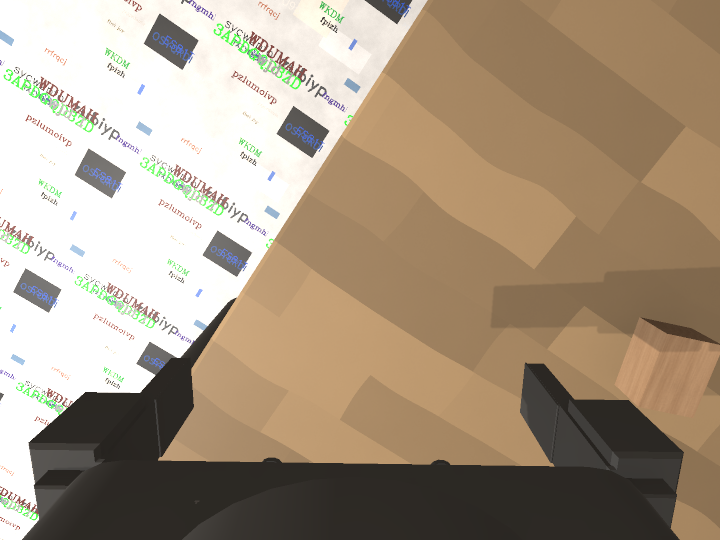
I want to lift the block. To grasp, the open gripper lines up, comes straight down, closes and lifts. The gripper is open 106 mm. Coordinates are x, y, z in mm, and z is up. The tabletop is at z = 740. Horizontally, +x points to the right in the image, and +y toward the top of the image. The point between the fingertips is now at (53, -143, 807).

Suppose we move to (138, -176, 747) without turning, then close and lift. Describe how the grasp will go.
A finger hits the block on the way in.

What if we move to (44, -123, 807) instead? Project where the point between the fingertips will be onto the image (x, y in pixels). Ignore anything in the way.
(326, 324)

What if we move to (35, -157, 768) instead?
(314, 372)
